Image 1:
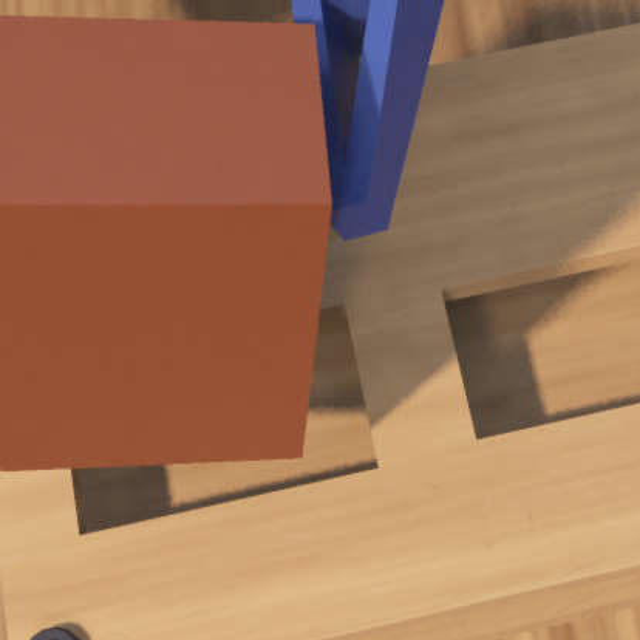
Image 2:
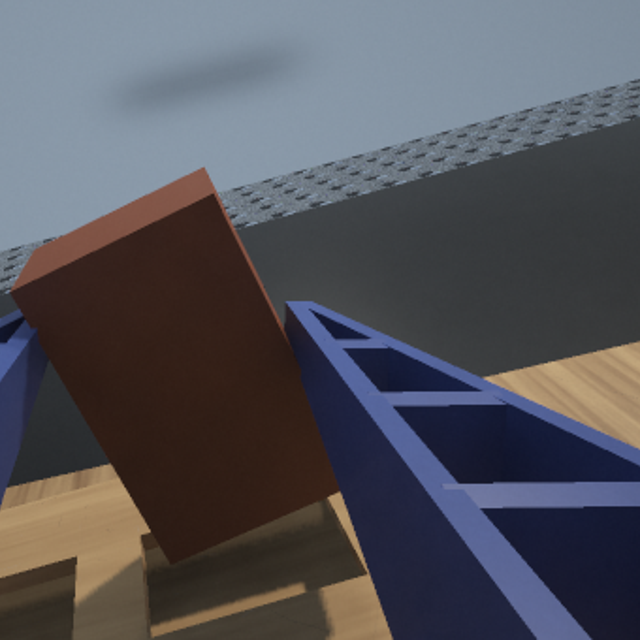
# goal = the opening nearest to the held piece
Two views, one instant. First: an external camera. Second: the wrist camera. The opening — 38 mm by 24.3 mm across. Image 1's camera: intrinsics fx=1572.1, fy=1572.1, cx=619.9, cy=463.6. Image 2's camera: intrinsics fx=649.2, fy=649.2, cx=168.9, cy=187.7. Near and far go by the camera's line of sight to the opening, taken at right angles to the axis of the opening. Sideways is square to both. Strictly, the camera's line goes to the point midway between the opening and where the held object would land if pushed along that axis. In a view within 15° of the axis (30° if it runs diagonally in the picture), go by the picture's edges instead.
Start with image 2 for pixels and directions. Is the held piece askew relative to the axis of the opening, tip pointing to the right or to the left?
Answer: right

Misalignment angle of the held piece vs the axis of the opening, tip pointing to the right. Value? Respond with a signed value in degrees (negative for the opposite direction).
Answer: 13

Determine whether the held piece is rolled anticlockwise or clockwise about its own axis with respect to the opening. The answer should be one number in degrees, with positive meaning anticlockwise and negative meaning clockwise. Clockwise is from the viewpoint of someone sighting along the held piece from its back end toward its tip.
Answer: -5

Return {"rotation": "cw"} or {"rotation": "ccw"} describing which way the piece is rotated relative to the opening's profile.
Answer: {"rotation": "cw"}

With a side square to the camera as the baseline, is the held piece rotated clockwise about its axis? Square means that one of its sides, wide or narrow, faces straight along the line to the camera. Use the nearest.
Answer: yes

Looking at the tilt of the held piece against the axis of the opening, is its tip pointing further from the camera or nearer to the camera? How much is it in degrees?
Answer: 1 deg further

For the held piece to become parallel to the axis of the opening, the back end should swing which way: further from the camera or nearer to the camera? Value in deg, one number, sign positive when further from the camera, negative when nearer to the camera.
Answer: 1

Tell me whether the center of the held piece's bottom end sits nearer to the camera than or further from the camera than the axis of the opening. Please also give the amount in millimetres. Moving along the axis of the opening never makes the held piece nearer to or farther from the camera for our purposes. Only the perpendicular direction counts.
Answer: 0.9 mm further
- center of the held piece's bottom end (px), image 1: (152, 388)
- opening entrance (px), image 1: (215, 416)
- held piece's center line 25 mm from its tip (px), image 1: (144, 280)
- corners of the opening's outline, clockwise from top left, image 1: (57, 365), (344, 303), (378, 468), (79, 535)
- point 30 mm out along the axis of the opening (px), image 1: (154, 308)
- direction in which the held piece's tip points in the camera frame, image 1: [-0.23, 0.42, 0.88]
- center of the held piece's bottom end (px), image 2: (254, 484)
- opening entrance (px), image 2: (243, 553)
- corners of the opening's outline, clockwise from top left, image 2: (139, 535), (320, 484), (367, 574), (147, 638)
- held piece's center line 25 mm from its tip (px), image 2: (194, 372)
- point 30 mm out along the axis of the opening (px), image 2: (207, 408)
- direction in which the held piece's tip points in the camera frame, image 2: [0.45, 0.87, 0.21]
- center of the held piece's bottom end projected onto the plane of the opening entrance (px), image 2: (268, 543)
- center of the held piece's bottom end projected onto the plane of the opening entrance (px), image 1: (178, 429)
